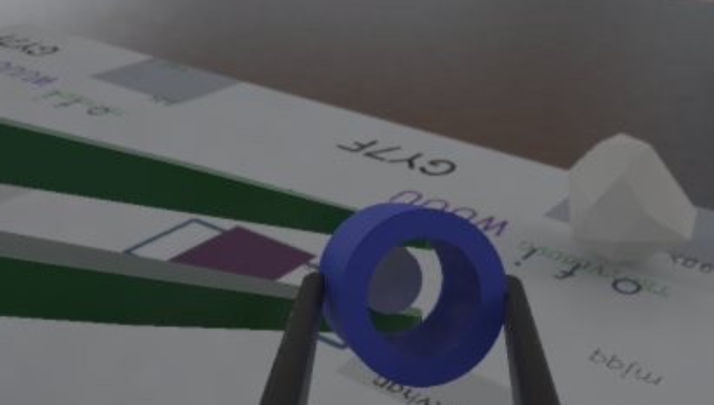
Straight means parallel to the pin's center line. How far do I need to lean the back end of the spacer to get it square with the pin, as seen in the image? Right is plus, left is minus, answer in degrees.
-9°

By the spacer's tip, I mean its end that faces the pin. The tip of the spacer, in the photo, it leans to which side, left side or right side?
left

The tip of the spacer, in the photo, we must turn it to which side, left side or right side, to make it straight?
right

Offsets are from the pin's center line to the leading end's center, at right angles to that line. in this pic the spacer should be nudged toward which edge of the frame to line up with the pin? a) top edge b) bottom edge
b
